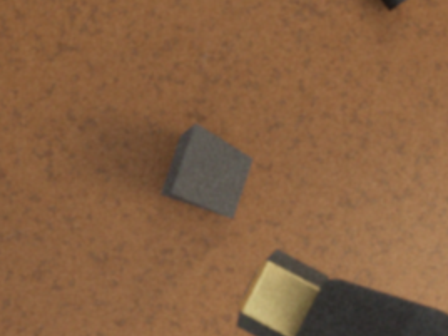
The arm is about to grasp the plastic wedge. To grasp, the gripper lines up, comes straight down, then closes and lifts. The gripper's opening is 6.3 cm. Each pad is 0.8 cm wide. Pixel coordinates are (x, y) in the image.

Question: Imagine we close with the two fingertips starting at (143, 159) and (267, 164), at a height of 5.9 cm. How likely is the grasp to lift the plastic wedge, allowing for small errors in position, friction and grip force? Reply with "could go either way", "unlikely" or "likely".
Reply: unlikely
